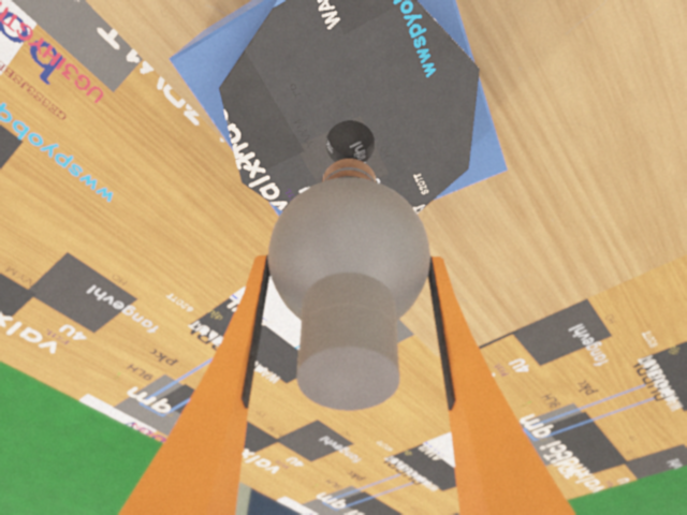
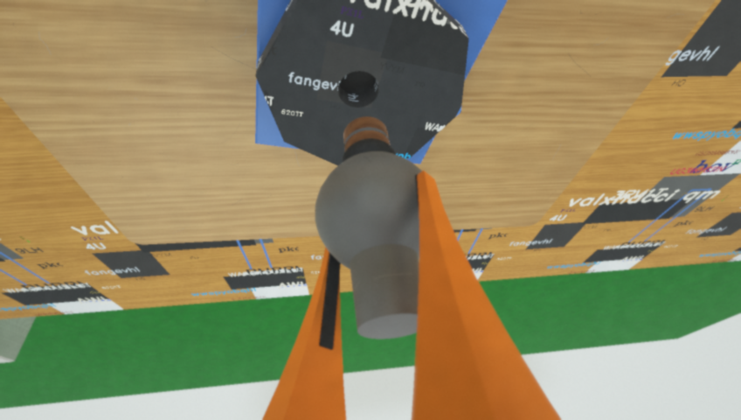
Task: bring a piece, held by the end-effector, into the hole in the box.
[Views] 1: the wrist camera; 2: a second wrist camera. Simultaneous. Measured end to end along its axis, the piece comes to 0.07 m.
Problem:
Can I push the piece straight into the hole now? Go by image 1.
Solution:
Yes. It's lined up and straight, so push it straight in.
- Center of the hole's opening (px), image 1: [350, 144]
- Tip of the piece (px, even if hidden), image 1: [349, 182]
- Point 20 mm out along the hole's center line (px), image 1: [350, 171]
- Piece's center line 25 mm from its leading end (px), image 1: [349, 230]
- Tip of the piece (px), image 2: [365, 133]
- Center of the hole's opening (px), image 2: [358, 90]
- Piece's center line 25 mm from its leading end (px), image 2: [372, 185]
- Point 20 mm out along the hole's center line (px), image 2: [363, 121]
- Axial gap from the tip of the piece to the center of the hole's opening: 0.0271 m
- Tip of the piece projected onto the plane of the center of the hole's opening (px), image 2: [358, 89]
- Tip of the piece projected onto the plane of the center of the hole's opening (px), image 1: [349, 144]
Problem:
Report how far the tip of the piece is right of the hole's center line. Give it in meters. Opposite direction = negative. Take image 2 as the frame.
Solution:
0.0002
